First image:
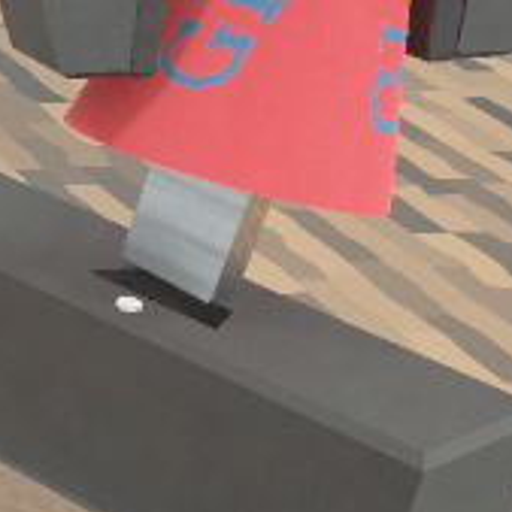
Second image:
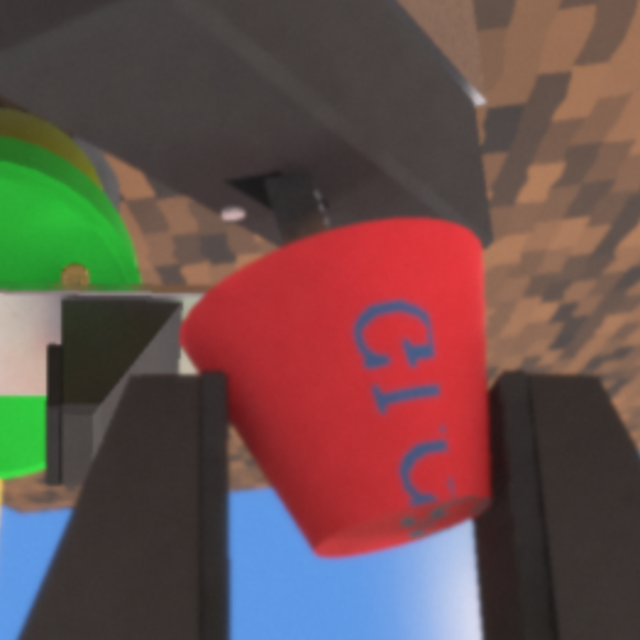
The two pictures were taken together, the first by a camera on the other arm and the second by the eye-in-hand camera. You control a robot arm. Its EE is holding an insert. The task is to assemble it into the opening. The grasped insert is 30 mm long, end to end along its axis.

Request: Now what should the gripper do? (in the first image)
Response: Swing the insert's back end 5 degrees left and 10 degrees closer to the camera, pivoting on its tip. Turn it 17 degrees counterclockwise, as seen from its back end. Move the insert 0.8 mm left and 1.2 mm closer to the camera. Then push it straight in.
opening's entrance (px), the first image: (167, 294)
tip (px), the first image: (180, 281)
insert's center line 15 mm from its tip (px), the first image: (245, 101)
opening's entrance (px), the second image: (282, 196)
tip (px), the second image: (297, 201)
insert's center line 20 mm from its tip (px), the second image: (363, 409)
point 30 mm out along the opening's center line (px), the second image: (318, 533)
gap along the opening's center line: 0.8 mm
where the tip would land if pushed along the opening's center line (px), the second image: (296, 192)
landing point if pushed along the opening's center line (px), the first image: (178, 291)
